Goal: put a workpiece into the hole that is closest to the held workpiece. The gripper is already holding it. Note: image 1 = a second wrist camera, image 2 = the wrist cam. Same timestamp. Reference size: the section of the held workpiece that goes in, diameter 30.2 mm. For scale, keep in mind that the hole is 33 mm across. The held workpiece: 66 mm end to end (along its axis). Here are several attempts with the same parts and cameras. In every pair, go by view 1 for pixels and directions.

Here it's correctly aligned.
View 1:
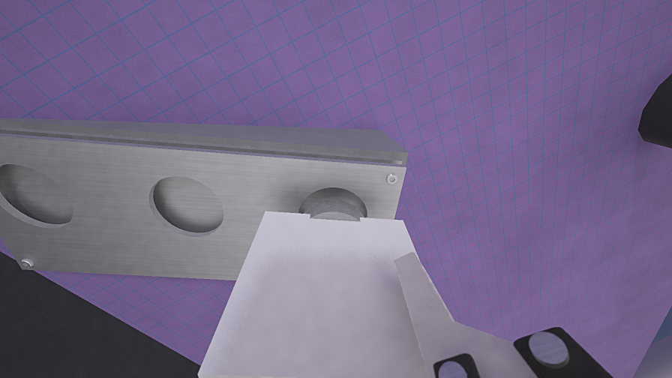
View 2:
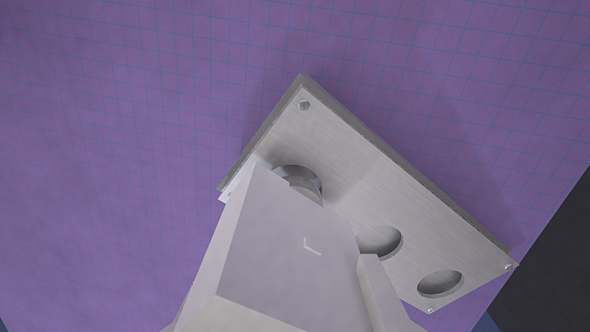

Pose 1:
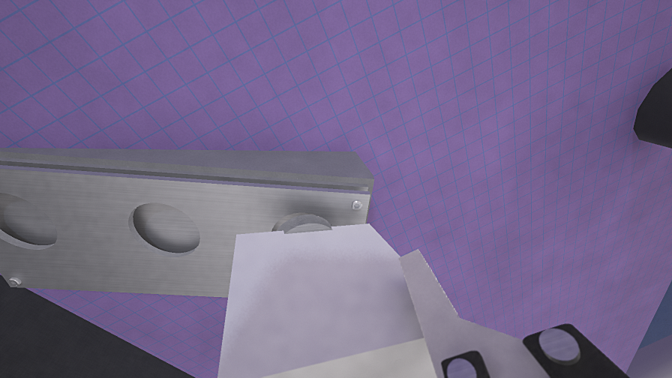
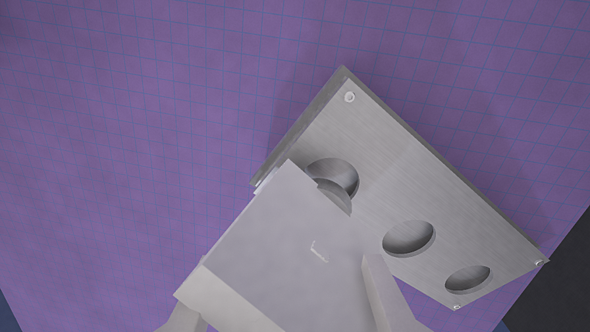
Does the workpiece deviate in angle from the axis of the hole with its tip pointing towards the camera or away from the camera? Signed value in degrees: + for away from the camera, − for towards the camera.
12.1
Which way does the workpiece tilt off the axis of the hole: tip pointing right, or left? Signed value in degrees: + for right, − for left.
-14.3
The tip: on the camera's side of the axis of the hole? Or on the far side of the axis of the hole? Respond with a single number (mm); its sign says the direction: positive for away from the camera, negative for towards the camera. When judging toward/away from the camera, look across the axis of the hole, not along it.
-6
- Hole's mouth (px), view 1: (303, 240)
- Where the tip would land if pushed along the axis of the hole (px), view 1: (306, 230)
